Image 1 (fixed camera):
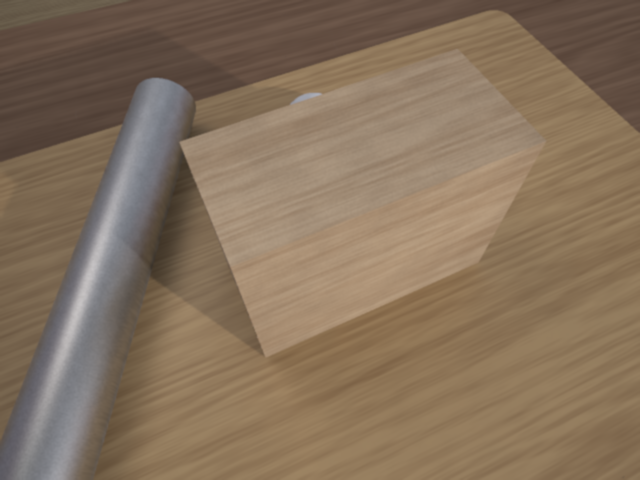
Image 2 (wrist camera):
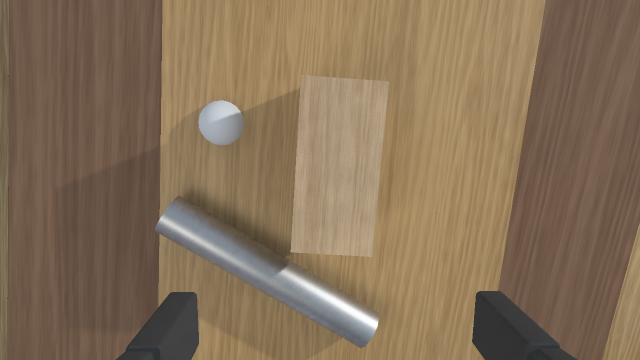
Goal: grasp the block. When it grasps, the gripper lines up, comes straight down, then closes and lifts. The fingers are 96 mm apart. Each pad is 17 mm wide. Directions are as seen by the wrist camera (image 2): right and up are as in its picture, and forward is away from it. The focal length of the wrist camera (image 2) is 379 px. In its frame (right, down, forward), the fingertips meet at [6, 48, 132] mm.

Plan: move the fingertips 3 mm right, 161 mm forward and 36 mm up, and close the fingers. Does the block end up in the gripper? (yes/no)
yes

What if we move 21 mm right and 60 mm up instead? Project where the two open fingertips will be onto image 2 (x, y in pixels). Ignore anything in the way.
[260, 144] and [533, 146]

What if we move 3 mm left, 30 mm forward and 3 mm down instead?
[213, 301] and [437, 300]
